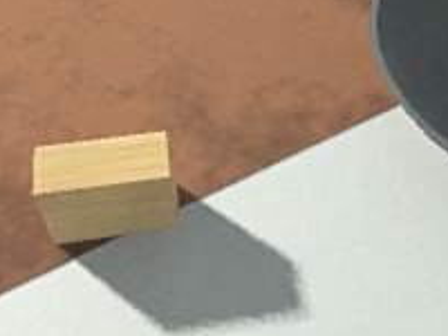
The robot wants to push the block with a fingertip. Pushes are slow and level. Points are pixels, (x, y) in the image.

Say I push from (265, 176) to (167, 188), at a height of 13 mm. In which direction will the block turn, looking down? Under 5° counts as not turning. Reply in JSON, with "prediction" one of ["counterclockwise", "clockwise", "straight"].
{"prediction": "straight"}
